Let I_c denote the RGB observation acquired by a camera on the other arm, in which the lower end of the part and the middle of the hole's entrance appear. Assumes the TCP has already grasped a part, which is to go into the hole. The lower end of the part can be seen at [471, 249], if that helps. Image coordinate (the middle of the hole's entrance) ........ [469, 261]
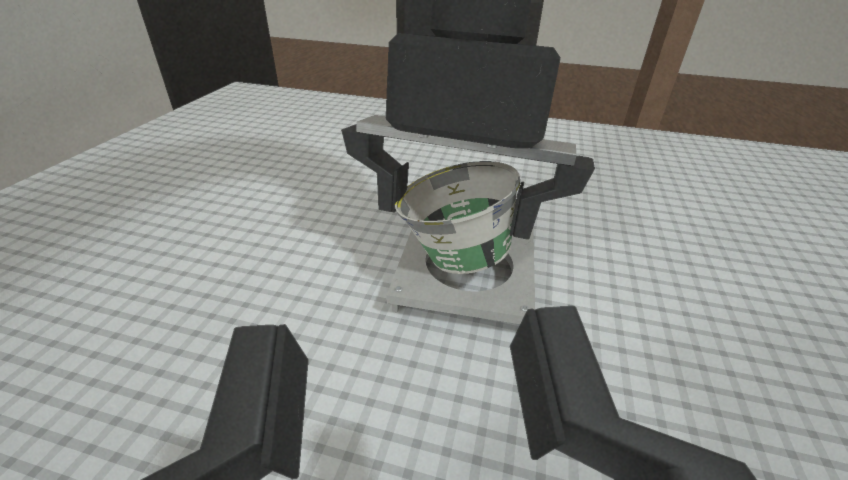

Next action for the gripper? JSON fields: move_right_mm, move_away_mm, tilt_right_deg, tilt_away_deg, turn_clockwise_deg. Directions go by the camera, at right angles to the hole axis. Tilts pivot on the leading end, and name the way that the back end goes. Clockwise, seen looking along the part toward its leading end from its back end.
{"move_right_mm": -0.4, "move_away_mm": -2.4, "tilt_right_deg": 17, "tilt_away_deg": -3, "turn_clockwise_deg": 0}
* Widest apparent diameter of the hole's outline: 88 px
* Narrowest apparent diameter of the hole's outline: 55 px
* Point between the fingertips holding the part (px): [454, 217]
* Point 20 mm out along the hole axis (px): [472, 234]
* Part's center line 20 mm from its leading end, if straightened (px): [474, 221]
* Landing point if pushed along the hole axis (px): [470, 258]
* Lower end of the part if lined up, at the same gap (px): [470, 251]
